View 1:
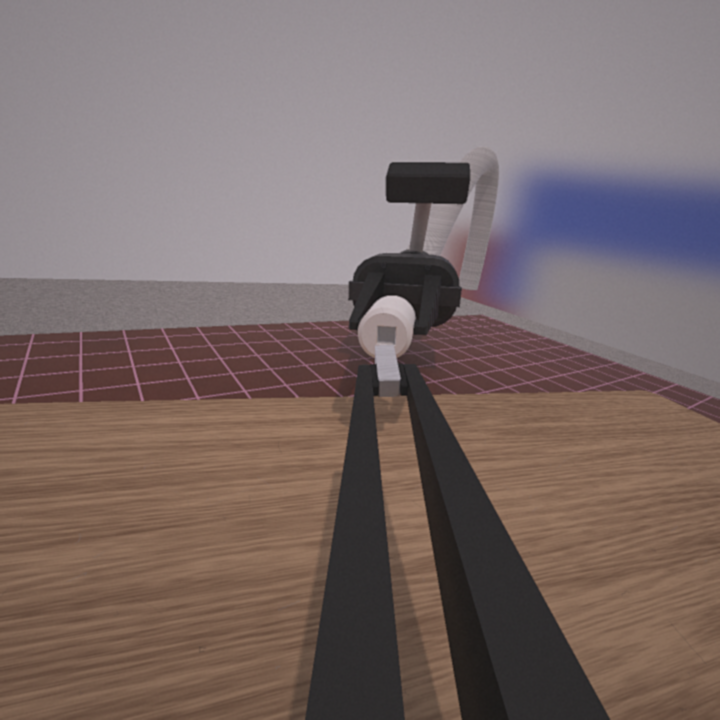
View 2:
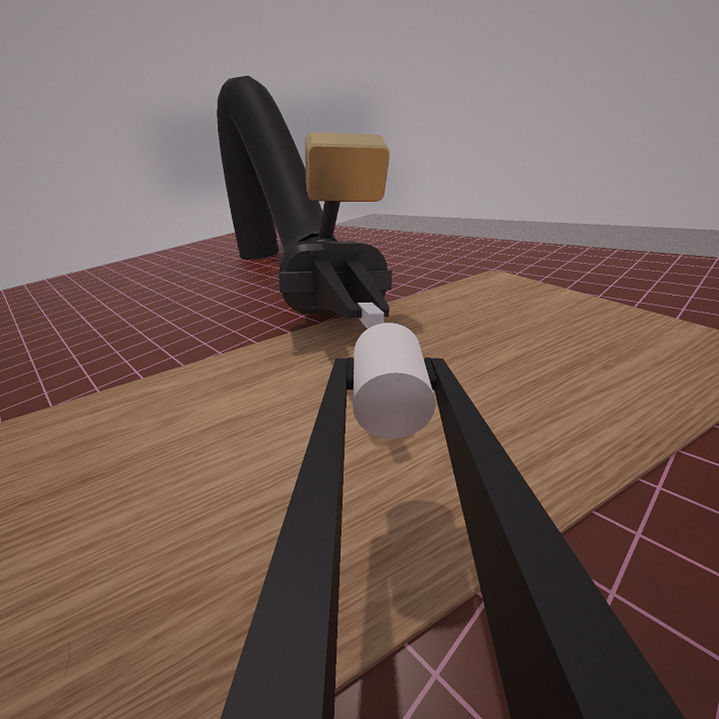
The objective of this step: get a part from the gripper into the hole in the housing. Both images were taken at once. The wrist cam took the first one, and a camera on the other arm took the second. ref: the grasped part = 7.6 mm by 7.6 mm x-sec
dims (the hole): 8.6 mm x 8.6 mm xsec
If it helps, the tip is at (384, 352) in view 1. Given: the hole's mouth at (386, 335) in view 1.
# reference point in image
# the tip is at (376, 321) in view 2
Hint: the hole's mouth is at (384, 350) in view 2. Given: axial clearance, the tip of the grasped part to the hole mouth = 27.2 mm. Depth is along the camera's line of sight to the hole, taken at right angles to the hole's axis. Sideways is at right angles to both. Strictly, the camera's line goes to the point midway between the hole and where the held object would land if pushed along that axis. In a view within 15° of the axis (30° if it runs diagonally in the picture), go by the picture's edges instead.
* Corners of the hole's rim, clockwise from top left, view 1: (377, 326), (395, 327), (394, 345), (376, 343)
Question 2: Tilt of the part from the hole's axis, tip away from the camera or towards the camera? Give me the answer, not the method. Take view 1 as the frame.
Towards
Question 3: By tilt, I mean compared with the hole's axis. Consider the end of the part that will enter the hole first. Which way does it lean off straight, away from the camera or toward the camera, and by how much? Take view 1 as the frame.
Toward the camera, 7°
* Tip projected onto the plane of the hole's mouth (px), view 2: (378, 350)
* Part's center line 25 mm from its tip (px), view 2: (364, 309)
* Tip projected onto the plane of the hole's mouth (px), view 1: (391, 335)
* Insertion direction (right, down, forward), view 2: [0.00, 0.51, -0.86]
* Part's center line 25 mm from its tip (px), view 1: (389, 387)
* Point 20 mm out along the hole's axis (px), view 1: (380, 347)
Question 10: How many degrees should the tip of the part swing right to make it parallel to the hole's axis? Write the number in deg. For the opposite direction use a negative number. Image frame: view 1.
14
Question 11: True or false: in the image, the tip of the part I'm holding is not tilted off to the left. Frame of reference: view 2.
True
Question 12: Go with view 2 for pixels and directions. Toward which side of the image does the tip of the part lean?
Right
